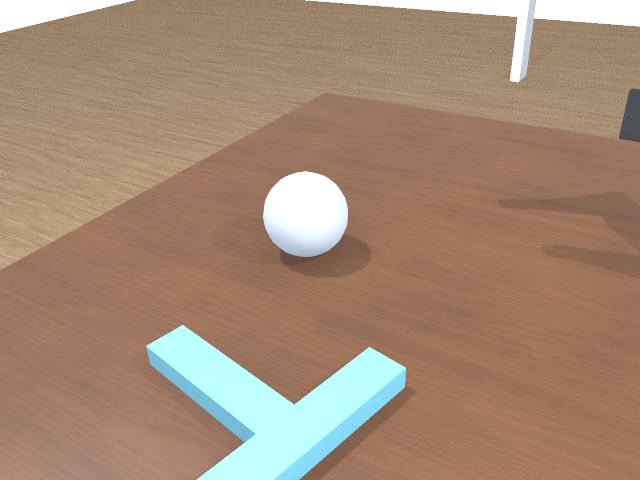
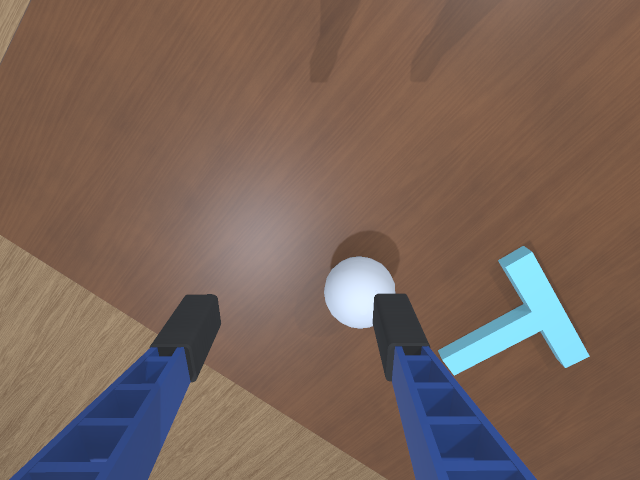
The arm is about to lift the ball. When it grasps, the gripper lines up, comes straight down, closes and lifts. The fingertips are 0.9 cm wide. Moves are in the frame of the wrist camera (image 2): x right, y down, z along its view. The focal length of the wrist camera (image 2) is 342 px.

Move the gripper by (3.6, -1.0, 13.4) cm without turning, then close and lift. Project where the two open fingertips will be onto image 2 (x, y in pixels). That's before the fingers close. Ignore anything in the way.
(326, 257) and (394, 256)

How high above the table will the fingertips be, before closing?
2.9 cm

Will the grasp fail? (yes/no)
yes

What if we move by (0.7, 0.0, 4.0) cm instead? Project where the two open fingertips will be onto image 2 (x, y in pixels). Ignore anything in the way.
(263, 290) and (374, 290)

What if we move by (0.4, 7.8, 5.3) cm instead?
(261, 454) and (363, 454)

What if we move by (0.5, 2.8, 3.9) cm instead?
(259, 357) and (371, 357)

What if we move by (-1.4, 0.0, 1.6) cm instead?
(193, 300) and (326, 300)
